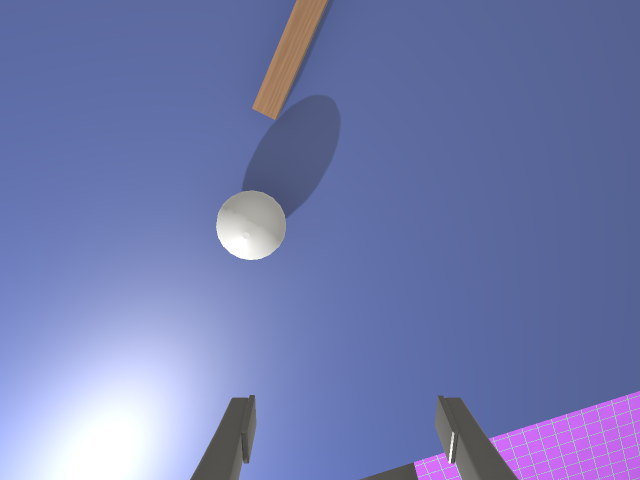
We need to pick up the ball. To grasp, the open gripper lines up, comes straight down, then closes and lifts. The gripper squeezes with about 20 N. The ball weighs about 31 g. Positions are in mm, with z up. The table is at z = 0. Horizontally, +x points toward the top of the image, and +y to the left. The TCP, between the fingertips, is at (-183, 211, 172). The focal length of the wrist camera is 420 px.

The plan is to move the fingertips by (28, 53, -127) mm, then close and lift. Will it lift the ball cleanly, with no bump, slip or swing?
No.
